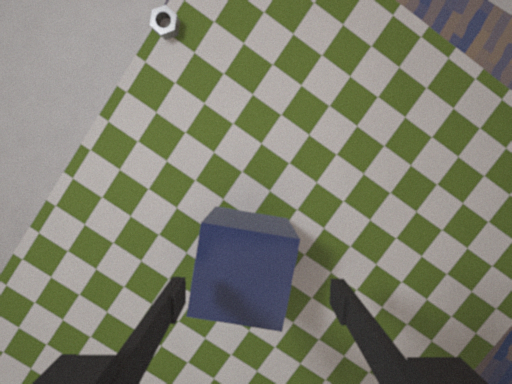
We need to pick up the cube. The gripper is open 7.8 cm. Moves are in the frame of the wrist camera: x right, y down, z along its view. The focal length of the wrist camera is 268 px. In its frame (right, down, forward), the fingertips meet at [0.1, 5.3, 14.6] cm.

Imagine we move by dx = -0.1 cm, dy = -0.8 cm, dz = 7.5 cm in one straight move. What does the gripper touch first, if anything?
The cube
